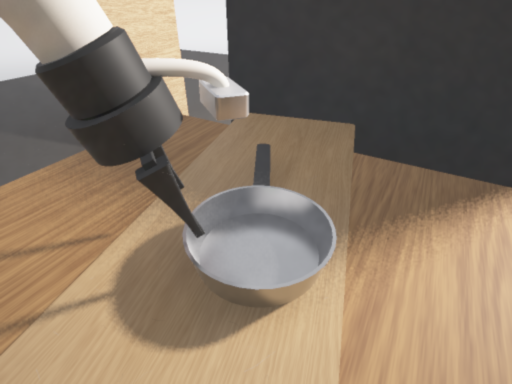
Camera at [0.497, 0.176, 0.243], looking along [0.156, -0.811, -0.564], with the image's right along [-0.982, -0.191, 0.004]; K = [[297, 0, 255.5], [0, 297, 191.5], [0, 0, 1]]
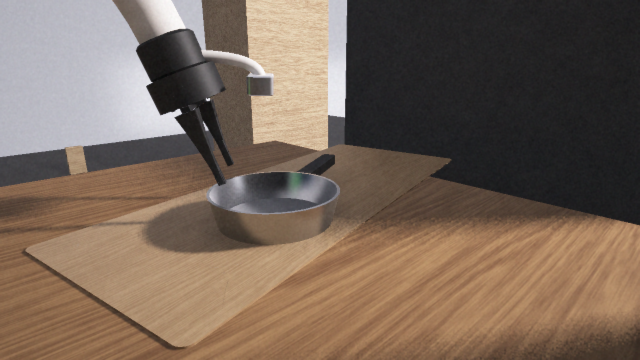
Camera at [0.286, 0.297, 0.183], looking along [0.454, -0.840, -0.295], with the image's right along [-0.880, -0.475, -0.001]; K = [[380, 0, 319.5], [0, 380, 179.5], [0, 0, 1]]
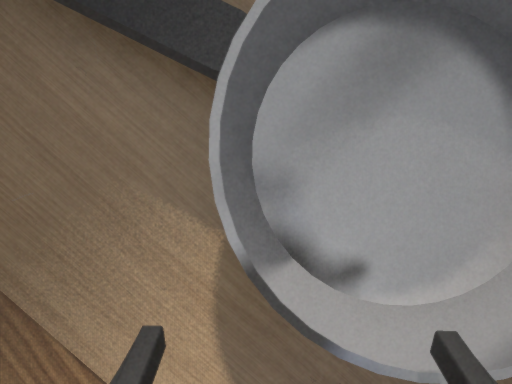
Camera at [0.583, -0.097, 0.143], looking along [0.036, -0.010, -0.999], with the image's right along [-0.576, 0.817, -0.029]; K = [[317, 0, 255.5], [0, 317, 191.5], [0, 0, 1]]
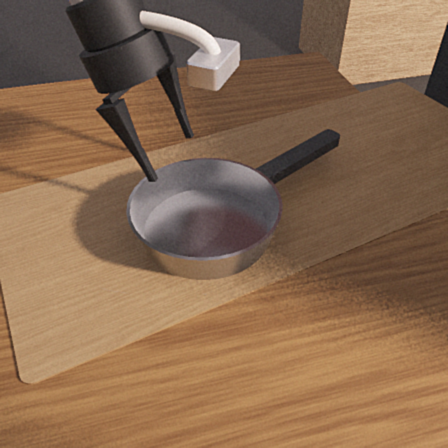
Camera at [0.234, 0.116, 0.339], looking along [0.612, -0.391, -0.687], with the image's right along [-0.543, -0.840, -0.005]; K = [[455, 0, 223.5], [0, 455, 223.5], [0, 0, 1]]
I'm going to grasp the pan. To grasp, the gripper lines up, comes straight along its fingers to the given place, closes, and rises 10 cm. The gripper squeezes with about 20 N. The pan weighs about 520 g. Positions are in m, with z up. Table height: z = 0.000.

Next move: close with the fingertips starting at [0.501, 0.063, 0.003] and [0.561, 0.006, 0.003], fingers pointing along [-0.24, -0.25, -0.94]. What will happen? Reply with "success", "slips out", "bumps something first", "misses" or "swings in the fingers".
bumps something first

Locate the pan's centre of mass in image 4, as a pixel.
[212, 217]
